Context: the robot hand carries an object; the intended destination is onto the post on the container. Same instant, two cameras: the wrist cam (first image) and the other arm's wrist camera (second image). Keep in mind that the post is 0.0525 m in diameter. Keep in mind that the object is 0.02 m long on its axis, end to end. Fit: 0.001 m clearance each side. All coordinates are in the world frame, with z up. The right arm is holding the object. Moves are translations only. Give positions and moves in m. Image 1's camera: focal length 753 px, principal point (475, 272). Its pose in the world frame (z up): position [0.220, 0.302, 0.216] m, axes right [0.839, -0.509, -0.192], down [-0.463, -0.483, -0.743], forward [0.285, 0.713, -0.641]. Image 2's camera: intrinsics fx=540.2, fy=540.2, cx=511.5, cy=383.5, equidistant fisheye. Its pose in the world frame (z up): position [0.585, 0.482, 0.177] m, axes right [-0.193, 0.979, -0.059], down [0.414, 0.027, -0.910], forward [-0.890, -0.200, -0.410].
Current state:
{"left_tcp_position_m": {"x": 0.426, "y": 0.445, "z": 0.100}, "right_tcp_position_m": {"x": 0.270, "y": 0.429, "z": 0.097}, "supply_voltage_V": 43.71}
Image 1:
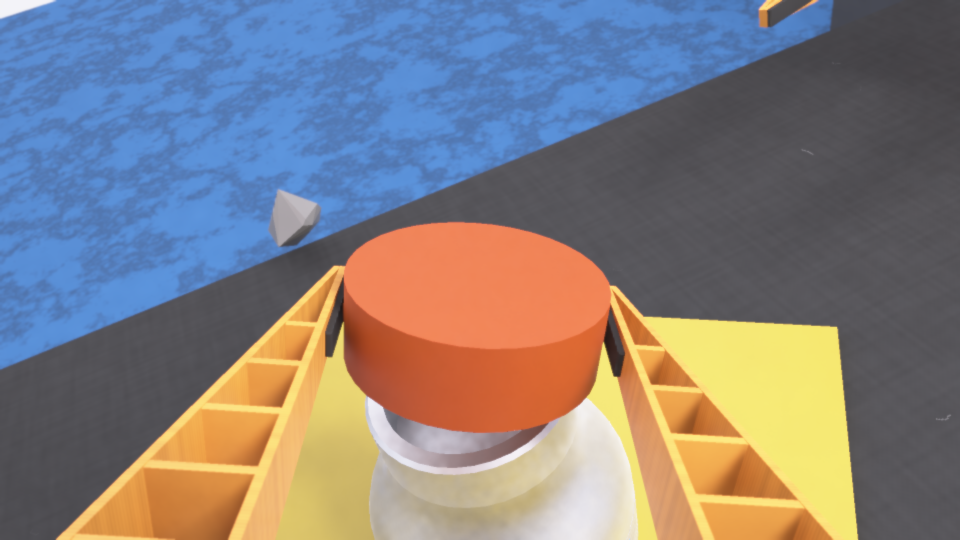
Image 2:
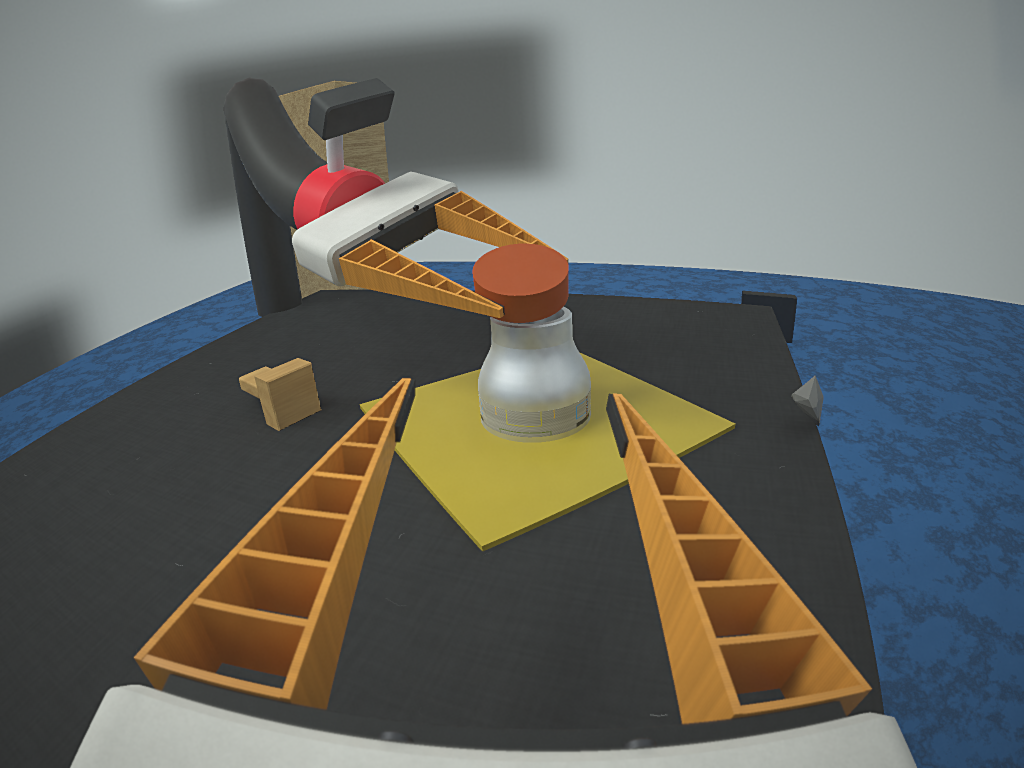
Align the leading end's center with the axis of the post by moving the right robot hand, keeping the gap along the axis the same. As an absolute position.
{"x": 0.268, "y": 0.434, "z": 0.097}
